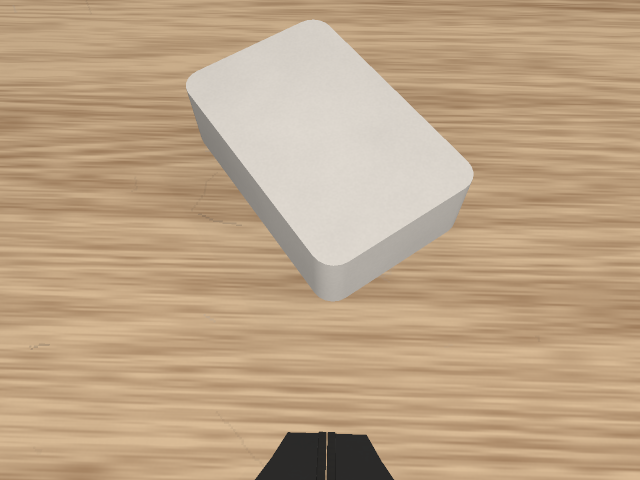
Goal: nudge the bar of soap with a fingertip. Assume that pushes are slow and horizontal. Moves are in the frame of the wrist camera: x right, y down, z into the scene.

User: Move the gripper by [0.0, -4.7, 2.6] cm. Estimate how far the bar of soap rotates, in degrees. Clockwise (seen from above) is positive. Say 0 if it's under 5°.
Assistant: 0
